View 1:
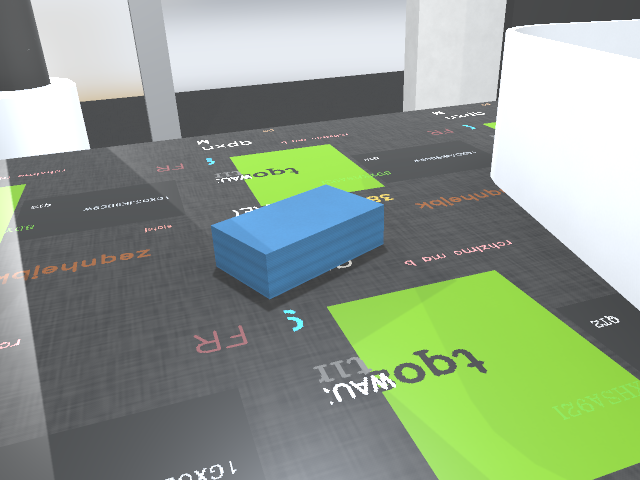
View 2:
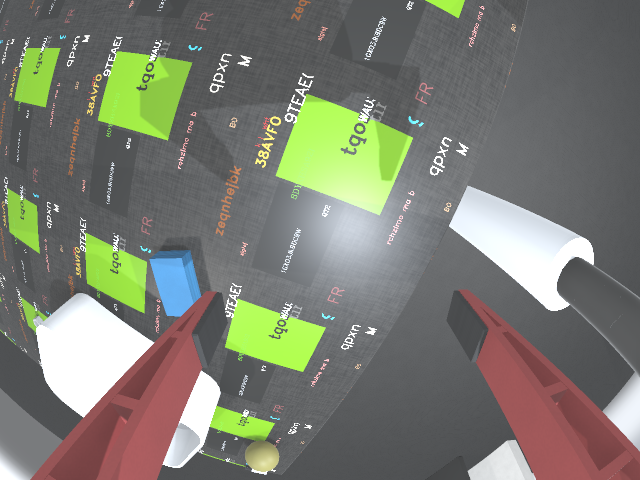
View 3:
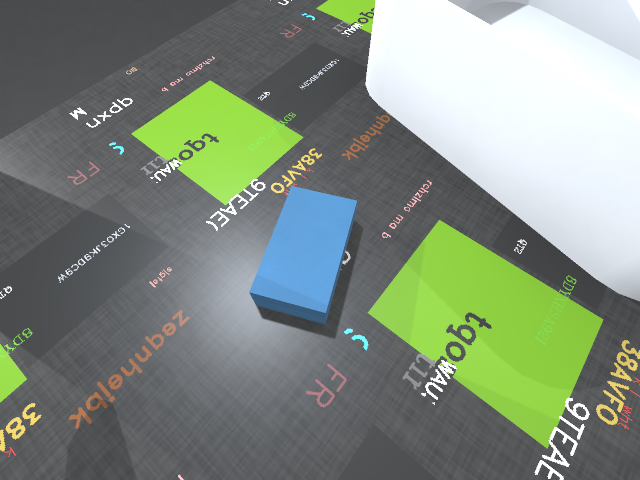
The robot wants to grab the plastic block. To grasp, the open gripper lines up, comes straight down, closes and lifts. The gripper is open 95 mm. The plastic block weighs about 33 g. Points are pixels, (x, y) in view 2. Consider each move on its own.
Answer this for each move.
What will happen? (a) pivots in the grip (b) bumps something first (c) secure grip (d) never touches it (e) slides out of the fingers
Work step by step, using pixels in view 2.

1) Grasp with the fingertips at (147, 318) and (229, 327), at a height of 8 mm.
Way in: clear.
Between the pads: nothing. They close 7 mm to the side of it.
Answer: d

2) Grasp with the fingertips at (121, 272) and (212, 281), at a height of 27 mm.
Way in: clear.
Between the pads: nothing. They close 9 mm short of it.
Answer: d

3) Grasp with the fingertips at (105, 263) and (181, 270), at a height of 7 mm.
Way in: a finger hits the plastic block at (175, 268).
Answer: b

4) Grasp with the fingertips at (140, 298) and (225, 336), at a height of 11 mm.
Way in: clear.
The fingers overlap it by 7 mm from their tips.
They meet a corner or a slope.
That's too steep for friction to hold.
Answer: e

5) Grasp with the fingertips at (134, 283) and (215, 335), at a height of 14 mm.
Way in: clear.
The fingers overlap it by 4 mm from their tips.
They meet a corner or a slope.
That's too steep for friction to hold.
Answer: e

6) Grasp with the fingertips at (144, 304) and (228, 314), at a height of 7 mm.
Way in: clear.
The fingers overlap it by 11 mm from their tips.
Width at the pads: 34 mm
Once gripped, the pads press on it head-on.
Weight: about 33 g
Center of mass: (177, 284), 27 mm horizontally from the middle of where it's gripped
The pads can hold that.
Answer: c
